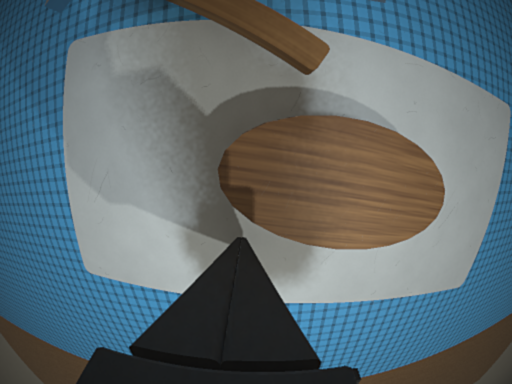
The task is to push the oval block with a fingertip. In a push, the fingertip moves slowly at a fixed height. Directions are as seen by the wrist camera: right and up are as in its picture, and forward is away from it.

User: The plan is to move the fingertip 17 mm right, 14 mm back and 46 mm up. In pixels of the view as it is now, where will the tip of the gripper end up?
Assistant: (265, 178)

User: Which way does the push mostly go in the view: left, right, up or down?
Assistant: up

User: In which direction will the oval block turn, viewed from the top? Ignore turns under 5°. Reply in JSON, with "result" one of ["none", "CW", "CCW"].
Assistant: {"result": "CW"}

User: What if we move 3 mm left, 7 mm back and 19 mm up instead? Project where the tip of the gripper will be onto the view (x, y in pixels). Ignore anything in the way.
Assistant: (236, 220)
